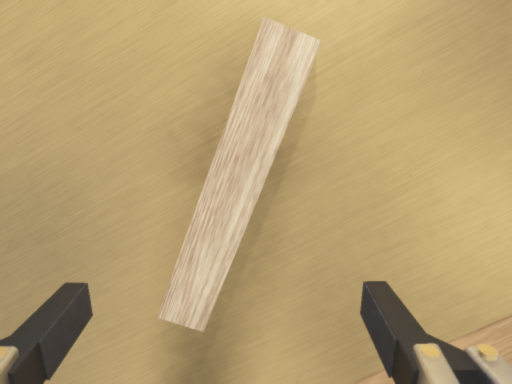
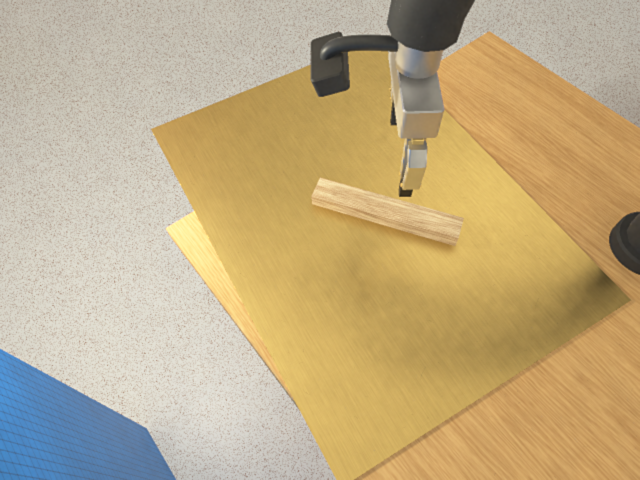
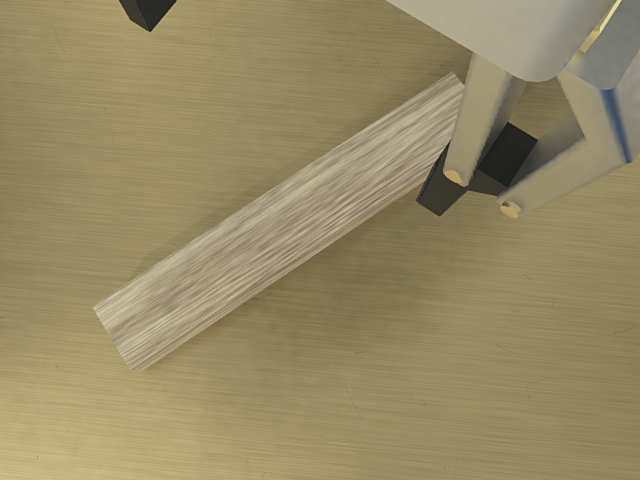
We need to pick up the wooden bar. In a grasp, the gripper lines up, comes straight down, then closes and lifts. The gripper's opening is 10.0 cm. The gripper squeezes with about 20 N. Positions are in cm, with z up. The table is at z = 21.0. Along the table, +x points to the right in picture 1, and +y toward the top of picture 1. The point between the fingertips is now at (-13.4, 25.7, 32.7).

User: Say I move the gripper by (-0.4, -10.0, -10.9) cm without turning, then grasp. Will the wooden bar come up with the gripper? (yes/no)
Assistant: no

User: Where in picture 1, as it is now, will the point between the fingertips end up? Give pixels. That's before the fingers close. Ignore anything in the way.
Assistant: (234, 329)

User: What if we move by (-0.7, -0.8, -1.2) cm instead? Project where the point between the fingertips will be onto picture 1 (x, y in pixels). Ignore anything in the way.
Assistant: (212, 298)

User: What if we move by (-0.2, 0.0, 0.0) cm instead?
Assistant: (220, 298)

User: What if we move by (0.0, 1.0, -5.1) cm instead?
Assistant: (232, 220)

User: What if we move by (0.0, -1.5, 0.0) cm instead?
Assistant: (227, 331)

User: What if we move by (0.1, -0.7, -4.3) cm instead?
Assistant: (235, 259)

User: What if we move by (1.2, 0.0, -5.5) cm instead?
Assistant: (258, 235)

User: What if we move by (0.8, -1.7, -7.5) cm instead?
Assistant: (249, 247)
